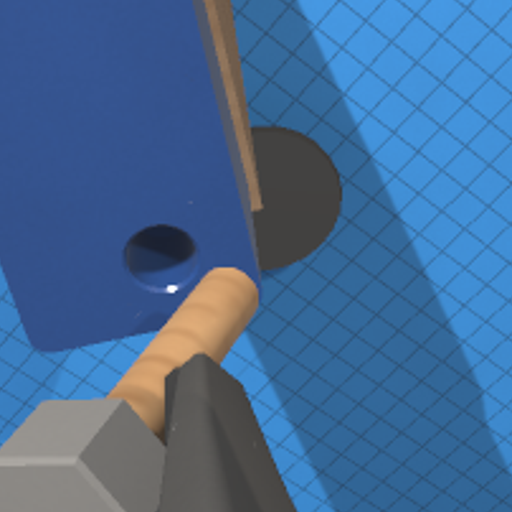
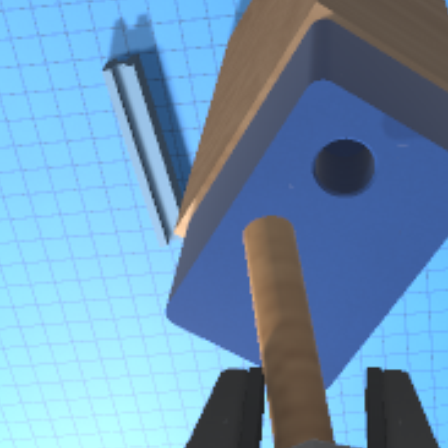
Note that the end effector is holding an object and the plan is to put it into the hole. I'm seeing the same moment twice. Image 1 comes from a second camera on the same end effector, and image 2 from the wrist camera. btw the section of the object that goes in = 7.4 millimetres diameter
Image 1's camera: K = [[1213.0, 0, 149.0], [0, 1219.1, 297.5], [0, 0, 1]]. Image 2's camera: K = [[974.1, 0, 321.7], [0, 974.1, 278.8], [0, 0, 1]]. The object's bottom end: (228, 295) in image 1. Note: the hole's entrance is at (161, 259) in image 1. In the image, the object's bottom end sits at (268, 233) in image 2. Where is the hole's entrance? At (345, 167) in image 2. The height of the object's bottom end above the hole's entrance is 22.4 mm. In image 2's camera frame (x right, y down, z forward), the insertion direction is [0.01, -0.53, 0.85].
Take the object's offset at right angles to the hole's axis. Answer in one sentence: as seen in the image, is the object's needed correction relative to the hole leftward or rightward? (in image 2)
Its needed correction is rightward.
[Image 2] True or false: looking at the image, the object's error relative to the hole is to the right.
False
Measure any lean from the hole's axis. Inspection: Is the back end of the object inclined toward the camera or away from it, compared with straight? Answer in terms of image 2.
The back end is inclined 19° away from the camera.
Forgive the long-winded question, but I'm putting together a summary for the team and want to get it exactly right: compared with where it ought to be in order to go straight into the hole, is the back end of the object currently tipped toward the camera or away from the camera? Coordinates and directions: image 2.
Away
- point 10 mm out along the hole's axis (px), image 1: (161, 297)
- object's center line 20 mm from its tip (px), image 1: (171, 373)
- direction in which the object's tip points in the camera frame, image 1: [0.35, -0.40, 0.84]
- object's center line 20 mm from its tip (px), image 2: (287, 346)
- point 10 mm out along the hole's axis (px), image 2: (346, 195)
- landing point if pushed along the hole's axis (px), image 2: (276, 166)
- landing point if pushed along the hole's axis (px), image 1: (220, 207)
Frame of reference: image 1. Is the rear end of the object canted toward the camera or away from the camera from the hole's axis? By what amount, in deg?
7° toward
